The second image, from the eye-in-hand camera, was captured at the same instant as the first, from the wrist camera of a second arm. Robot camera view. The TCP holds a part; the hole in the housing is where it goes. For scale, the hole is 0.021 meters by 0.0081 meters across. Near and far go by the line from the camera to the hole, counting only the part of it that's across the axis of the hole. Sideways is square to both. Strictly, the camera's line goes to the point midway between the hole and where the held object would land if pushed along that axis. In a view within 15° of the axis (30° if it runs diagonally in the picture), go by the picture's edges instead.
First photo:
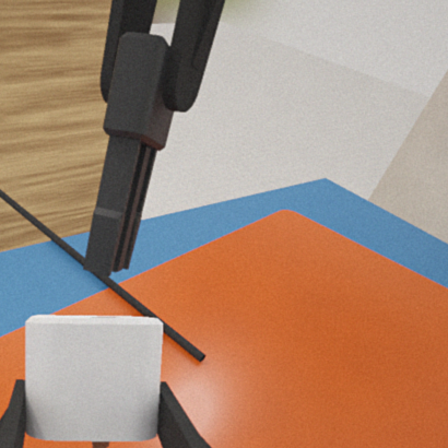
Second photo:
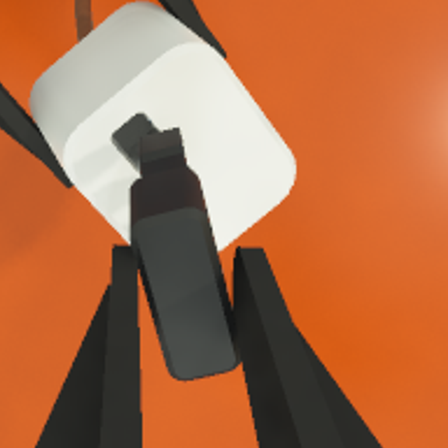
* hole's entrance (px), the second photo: (156, 161)
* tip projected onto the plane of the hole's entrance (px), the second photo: (149, 152)
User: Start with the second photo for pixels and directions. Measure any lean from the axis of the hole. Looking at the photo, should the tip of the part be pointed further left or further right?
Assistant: It should be pointed further left.
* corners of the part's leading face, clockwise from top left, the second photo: (138, 137), (179, 126), (203, 222), (164, 231)
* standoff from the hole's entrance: 12.6 mm
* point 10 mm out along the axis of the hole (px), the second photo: (174, 183)
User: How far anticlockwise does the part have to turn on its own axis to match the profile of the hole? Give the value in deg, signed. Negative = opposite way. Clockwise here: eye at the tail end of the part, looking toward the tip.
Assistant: +23
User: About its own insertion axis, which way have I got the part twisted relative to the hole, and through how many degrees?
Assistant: Clockwise, through 23 degrees.
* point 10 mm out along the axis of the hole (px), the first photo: (105, 280)
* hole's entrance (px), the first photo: (104, 317)
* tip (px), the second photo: (171, 180)
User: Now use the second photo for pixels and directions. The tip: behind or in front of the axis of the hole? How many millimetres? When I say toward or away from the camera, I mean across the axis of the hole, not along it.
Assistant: in front, 2.6 mm
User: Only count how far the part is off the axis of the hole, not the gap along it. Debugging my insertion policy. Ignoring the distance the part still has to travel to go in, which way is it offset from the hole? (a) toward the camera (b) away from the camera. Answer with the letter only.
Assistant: a
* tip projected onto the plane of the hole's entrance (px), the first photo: (105, 317)
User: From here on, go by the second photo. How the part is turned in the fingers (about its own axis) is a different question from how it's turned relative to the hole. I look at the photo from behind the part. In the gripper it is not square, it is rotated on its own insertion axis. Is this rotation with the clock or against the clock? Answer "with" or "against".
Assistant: against
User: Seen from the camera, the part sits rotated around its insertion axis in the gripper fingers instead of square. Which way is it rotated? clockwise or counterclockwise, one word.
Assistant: counterclockwise
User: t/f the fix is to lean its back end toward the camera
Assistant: false
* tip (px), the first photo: (106, 269)
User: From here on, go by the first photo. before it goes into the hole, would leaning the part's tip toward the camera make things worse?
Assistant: no
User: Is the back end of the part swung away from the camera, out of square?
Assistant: No
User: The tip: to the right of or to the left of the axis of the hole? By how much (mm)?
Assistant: right, 0.3 mm
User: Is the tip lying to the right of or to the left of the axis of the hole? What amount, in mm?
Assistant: right, 0.3 mm
